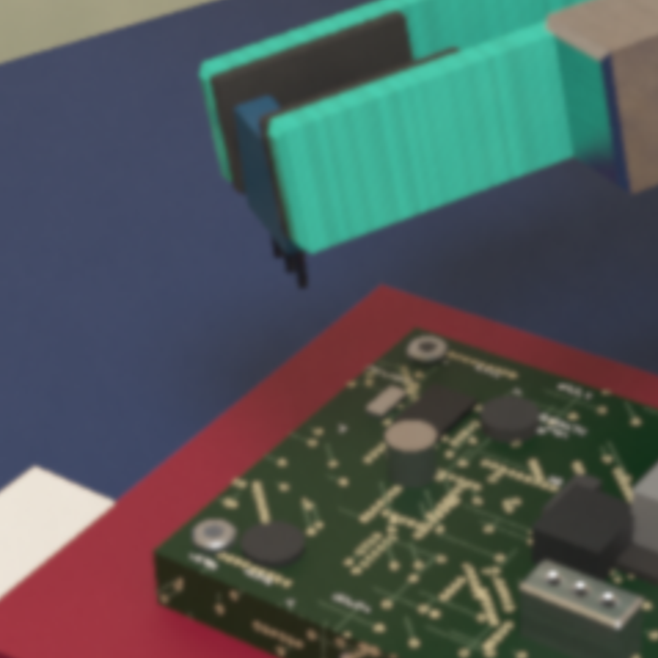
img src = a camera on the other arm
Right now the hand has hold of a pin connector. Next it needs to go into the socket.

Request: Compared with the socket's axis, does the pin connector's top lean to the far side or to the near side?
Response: near side

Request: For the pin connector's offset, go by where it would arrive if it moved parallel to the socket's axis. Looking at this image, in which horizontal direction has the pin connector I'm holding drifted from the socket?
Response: To the left.

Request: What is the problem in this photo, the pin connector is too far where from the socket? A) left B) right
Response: A

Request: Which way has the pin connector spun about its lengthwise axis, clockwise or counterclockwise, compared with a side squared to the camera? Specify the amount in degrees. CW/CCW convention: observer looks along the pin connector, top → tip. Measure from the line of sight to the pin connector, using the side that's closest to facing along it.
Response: counterclockwise, 20°

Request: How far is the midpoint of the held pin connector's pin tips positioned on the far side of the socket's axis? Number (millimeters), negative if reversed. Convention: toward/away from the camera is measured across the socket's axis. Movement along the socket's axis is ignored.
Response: +25

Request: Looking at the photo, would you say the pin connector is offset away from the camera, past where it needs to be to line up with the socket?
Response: Yes

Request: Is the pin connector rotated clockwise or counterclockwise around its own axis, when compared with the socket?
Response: clockwise
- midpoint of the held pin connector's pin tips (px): (290, 270)
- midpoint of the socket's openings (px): (580, 590)
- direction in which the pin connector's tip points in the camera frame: [0.16, 0.81, 0.57]
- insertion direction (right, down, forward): [0.10, 0.85, 0.52]
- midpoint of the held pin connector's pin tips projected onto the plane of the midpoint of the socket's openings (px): (301, 460)
